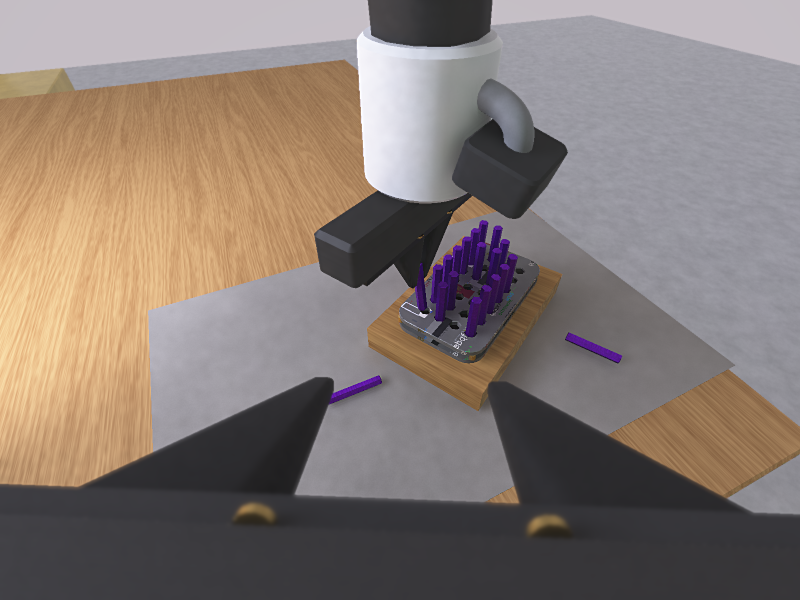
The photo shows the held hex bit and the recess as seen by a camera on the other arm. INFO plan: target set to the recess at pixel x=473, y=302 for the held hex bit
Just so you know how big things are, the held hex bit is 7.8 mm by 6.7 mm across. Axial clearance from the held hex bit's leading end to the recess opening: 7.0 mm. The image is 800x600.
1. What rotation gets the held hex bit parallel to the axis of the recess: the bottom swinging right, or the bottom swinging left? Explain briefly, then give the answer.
Bottom at x=422, y=307
30 mm back along its center line: x=418, y=278
If it were straight, that would be at x=423, y=278
The difference has a component of 5.1 px left
At about 1.36 px/mm, that's 5.1 / 1.36 = 3.7 mm
Its rear end leans asin(3.7 / 30) = 7° that way, so its bottom points right
So: left

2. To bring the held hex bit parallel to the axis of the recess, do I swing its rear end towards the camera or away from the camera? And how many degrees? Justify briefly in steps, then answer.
Bottom at x=422, y=307
30 mm back along its center line: x=418, y=278
If it were straight, that would be at x=423, y=278
The difference has a component of 0.1 px away from the camera
At about 0.9 px/mm, that's 0.1 / 0.9 = 0.1 mm
Its rear end leans asin(0.1 / 30) = 0° that way
So: 0 deg

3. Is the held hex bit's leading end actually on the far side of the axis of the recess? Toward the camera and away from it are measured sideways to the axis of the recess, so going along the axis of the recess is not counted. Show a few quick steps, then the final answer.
Bottom at x=422, y=307, recess at x=473, y=302
Gap along the axis ≈ 7.0 mm
Pushed straight in, it lands at x=422, y=313
Its miss has a component of 16.7 px towards the camera
Scale that way ≈ 0.88 px/mm
Offset = 16.7 / 0.88 = 19.0 mm
So: no

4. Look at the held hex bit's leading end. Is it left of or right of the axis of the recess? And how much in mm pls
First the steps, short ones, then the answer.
Bottom at x=422, y=307, recess at x=473, y=302
Gap along the axis ≈ 7.0 mm
Pushed straight in, it lands at x=422, y=313
Its miss has a component of 50.0 px left
Scale that way ≈ 1.25 px/mm
Offset = 50.0 / 1.25 = 40.0 mm
So: left, 40.0 mm

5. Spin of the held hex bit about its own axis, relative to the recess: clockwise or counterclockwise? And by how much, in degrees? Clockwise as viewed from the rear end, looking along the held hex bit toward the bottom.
Can't tell exactly from this view: somewhere between 17 deg clockwise and 19 deg counterclockwise. A closer look or another angle would help.
